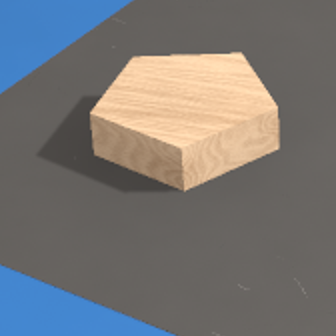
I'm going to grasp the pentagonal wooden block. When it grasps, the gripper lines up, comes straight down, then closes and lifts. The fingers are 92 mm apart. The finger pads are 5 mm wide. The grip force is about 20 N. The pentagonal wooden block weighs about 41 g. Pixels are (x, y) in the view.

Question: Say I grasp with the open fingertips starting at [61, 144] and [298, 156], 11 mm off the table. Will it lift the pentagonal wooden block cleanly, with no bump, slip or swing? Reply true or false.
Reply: false
